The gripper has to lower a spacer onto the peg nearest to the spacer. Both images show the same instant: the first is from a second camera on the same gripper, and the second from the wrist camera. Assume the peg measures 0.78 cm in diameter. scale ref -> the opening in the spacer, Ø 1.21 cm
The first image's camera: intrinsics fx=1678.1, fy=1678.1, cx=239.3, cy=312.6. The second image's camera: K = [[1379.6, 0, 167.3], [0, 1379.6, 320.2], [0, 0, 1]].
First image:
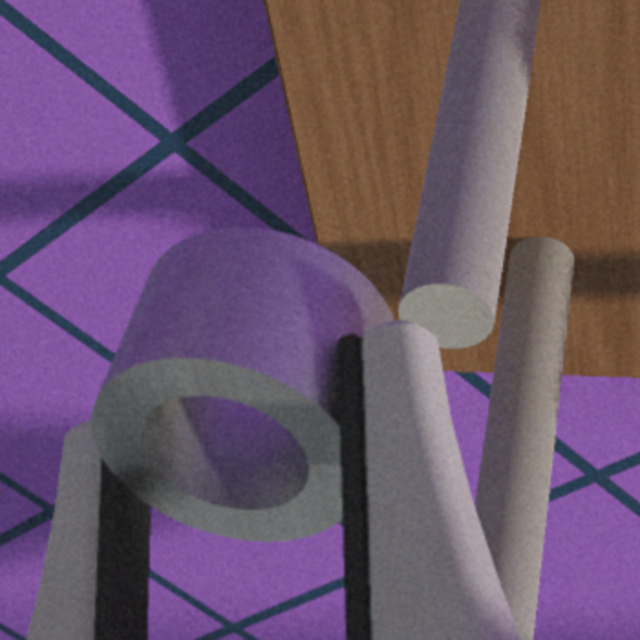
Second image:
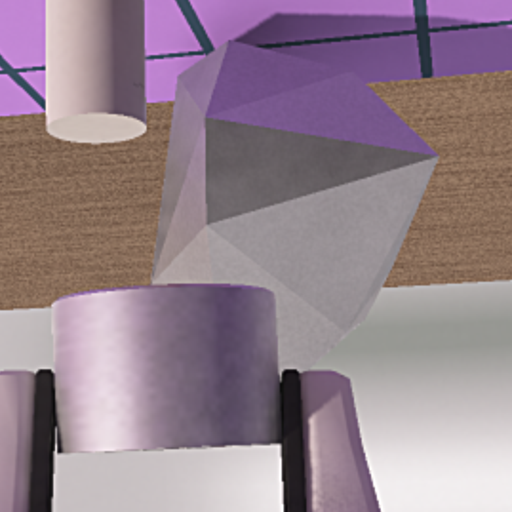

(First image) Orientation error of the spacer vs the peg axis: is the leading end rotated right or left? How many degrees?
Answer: Right, 3°

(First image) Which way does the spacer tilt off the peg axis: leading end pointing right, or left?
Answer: Right

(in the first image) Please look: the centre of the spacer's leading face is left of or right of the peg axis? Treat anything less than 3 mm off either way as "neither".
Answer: Left

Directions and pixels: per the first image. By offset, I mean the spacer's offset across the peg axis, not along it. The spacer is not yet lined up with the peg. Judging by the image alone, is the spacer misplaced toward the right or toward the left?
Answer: Toward the left

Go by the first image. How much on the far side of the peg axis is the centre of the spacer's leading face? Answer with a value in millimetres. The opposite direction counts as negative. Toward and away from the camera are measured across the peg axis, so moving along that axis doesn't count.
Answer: -7.6

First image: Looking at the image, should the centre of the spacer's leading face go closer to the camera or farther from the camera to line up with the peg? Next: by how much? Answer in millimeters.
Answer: Farther, 7.6 mm

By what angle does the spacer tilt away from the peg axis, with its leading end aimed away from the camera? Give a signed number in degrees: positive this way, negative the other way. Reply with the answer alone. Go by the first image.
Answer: 2
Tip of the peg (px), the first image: (446,316)
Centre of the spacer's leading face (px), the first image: (270,321)
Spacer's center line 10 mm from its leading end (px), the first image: (235,421)
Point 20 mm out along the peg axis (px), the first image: (411,517)
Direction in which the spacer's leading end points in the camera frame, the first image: [0.26, -0.70, 0.66]
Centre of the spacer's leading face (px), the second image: (163,297)
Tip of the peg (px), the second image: (96,128)
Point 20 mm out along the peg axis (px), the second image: (100,384)
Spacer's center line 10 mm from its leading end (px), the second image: (168,413)
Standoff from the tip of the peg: 10.9 mm
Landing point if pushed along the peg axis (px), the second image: (160,176)
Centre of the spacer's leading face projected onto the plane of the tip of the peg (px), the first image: (297,219)

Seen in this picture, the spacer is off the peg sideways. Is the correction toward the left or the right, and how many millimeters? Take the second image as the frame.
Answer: Toward the left, 5.2 mm

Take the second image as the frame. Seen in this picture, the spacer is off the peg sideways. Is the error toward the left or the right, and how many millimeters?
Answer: Toward the right, 5.2 mm

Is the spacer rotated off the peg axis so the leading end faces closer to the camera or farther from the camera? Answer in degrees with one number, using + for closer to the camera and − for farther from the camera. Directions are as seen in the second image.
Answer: 3

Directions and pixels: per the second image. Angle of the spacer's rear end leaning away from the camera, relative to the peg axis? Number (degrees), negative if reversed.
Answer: 3
